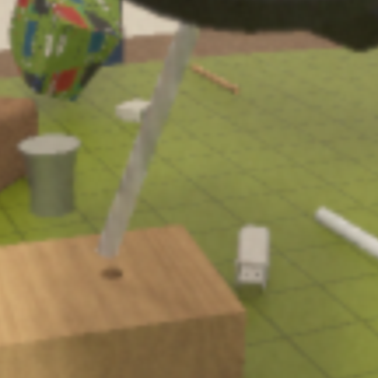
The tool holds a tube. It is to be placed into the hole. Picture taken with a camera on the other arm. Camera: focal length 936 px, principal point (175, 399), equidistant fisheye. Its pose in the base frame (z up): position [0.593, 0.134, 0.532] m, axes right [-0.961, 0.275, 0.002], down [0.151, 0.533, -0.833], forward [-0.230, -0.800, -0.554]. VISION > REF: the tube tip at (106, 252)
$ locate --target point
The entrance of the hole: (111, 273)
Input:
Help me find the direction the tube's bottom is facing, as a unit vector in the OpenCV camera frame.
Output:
[-0.34, 0.77, 0.55]
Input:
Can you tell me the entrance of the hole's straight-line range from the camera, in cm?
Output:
30.0 cm
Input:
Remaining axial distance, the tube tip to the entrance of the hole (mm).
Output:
8.7 mm
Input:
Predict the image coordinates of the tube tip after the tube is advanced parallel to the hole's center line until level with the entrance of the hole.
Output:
(107, 277)
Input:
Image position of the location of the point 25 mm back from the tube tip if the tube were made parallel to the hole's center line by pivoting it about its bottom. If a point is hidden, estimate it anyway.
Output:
(103, 177)
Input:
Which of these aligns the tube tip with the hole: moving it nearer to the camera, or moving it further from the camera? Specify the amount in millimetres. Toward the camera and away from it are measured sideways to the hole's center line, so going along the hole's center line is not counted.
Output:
Can't tell exactly from this view: somewhere between 7.0 mm nearer and 5.0 mm further. A closer look or another angle would help.
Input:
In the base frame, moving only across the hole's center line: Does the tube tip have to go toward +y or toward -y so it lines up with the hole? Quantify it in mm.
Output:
Can't tell exactly from this view: somewhere between 9.0 mm -y and 1.0 mm +y. I'd look again from closer, or from another side.
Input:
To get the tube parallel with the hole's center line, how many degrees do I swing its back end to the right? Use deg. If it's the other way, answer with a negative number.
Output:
-19
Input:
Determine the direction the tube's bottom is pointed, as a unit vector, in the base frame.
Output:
[0.31, -0.12, -0.94]
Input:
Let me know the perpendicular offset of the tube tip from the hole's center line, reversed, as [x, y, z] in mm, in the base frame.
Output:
[-2.0, -2.5, 0.0]
